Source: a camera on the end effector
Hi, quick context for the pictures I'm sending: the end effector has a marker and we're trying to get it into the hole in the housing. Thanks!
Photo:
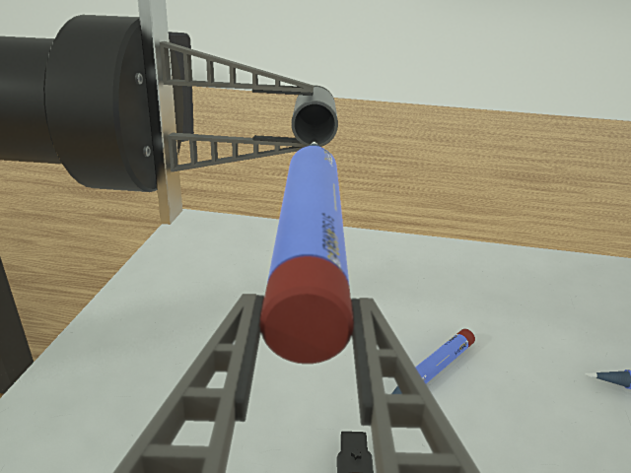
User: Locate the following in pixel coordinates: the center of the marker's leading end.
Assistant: (314, 143)

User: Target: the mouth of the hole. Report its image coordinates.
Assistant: (314, 124)

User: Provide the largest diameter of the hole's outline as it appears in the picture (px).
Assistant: 41 px

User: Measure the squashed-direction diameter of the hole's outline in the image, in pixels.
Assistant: 40 px

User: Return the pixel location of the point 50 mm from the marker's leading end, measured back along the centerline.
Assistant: (312, 179)

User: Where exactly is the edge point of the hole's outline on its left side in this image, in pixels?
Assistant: (294, 124)

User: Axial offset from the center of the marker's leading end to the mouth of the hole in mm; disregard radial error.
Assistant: Hard to tell from nearly end-on: about 13 to 38 mm. A look from the side would settle it.

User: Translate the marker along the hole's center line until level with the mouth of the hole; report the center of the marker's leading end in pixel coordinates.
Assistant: (314, 133)

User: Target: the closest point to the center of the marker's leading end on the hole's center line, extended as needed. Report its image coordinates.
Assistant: (314, 134)

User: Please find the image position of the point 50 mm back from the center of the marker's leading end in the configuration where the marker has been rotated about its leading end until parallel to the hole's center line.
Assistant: (313, 181)

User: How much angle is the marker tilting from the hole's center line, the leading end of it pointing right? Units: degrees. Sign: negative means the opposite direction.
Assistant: 0

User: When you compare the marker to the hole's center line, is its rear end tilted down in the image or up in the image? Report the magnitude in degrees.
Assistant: up, 1°

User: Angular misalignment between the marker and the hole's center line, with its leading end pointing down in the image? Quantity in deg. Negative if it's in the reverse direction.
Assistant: 1

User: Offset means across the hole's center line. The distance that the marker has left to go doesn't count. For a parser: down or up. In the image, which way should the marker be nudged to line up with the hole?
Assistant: up

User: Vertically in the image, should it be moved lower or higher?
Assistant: Higher
